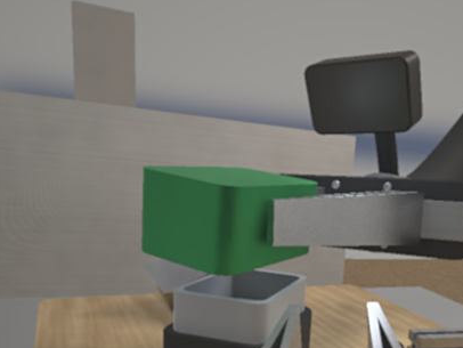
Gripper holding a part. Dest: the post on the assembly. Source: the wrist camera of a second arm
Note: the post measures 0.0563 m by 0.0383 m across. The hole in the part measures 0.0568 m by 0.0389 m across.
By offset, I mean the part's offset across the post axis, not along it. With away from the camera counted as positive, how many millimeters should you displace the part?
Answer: 7.8 mm
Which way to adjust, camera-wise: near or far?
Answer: Far.
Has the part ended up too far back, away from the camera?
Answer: No
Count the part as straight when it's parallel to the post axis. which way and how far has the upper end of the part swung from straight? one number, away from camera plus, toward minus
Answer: -5°
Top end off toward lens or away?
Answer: toward
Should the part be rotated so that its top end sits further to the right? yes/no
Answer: no
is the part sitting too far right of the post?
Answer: no
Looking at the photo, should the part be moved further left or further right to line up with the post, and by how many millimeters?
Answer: Further right, 6.3 mm
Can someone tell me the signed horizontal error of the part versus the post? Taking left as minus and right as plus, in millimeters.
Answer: -6.3 mm
